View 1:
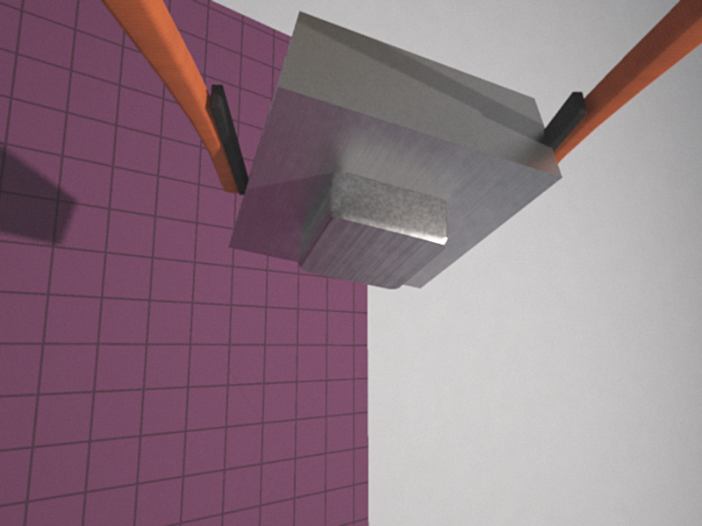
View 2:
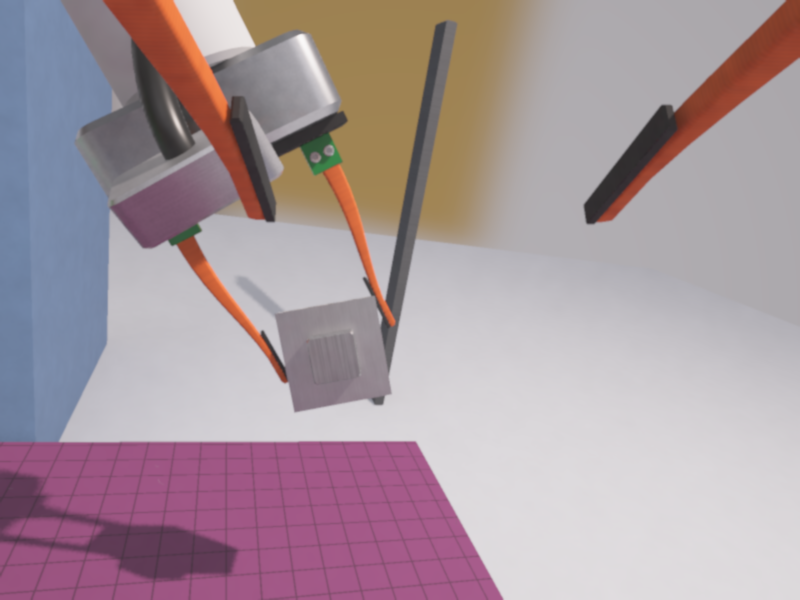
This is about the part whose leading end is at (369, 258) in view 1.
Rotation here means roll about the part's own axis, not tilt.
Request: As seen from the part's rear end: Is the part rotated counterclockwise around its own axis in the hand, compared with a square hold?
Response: yes

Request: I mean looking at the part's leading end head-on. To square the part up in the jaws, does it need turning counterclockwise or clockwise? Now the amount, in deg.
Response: counterclockwise, 17 deg

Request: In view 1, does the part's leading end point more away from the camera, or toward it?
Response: toward
